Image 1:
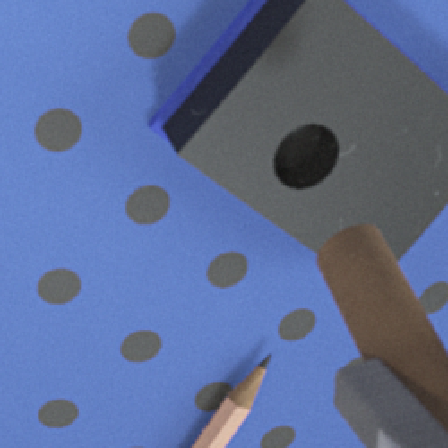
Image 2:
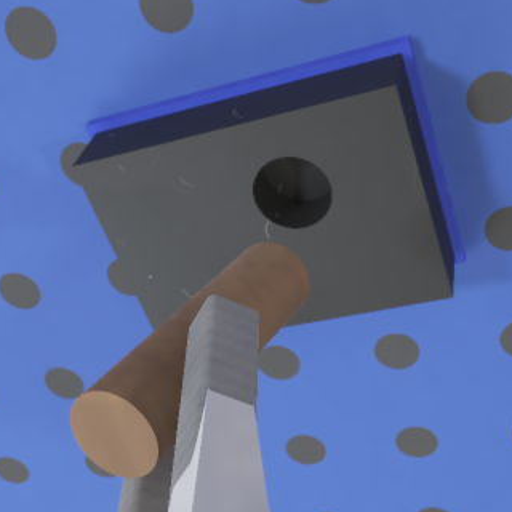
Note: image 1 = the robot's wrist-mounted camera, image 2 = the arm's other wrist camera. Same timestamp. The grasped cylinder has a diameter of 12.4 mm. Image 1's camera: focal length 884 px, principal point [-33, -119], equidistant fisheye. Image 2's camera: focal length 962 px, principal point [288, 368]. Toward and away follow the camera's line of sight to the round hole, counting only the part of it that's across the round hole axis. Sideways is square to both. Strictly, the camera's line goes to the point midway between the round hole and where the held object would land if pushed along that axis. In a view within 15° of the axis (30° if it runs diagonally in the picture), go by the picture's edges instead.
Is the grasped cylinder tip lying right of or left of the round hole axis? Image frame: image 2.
right

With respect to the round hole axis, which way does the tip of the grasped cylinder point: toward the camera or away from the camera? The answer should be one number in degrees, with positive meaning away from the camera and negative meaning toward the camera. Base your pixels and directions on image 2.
+2

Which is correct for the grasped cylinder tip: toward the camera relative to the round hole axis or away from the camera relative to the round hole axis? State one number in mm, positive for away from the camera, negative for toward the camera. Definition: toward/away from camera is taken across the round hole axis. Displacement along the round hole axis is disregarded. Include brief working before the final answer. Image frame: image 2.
Image 2: tip at [273, 278], round hole at [292, 193]
Image 1: tip at [348, 249], round hole at [306, 157]
Let g be the gap along the axis, d the offset away from image 2's camera, and s the offset to the right in image 2
s ≈ 1.3 mm
In image 2 it looks 13.4 mm out along the axis: 0.5 g + 0.87 d - 0.01 s = 13.4
In image 1 it looks -5.2 mm across the axis (right is positive): 0.9 d + 0.43 s = -5.2
Solving: g = 38.0 mm, d = -6.4 mm
Answer: -6.4

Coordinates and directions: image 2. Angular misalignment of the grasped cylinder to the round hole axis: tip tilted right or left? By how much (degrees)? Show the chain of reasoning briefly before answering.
Tip at [273, 278]
30 mm back along its center line: [177, 372]
If it were straight, that would be at [234, 404]
The difference has a component of 64.0 px left
At about 7.58 px/mm, that's 64.0 / 7.58 = 8.4 mm
Its rear end leans asin(8.4 / 30) = 16° that way, so its tip points right
Answer: 16° right
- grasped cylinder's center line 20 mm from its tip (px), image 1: [393, 334]
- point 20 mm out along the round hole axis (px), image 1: [343, 198]
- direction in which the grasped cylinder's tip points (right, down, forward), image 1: [-0.06, -0.39, 0.92]
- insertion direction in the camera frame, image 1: [-0.01, -0.12, 0.99]
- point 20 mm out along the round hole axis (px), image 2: [274, 249]
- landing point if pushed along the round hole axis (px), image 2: [307, 167]
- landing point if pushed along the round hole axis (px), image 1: [278, 162]
